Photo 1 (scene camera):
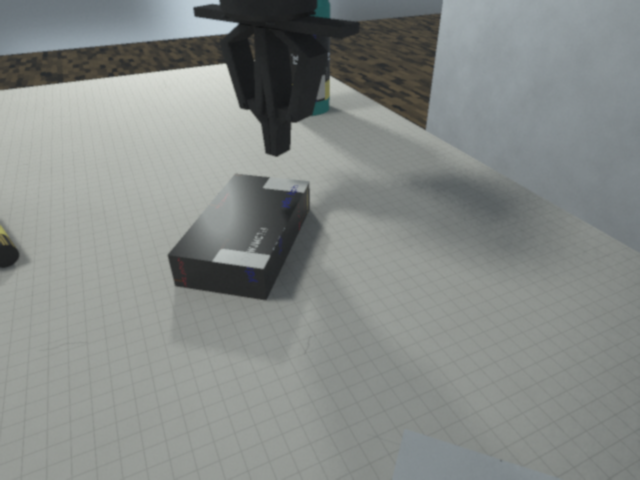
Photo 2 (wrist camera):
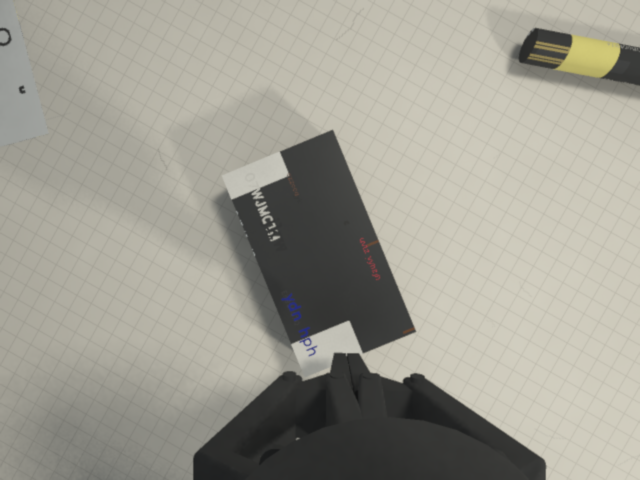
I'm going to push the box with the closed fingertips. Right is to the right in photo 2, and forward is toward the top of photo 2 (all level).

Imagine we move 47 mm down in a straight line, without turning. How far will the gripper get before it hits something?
About 23 mm
